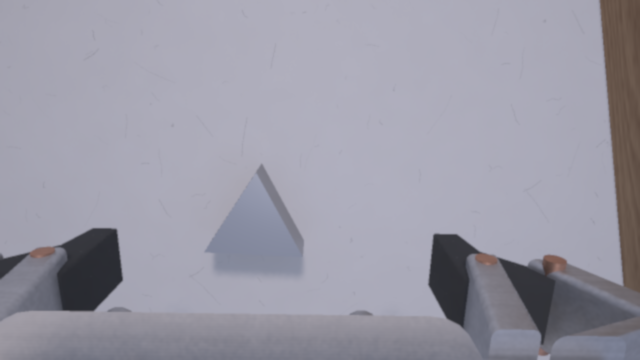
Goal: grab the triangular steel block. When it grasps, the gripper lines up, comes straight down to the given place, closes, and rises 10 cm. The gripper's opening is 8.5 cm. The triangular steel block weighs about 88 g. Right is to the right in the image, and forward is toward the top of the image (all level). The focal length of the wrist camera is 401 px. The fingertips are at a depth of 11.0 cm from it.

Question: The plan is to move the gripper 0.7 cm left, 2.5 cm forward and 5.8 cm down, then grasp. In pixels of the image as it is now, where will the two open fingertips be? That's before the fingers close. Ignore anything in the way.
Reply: (163, 132) and (378, 136)

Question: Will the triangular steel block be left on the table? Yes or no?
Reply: Yes
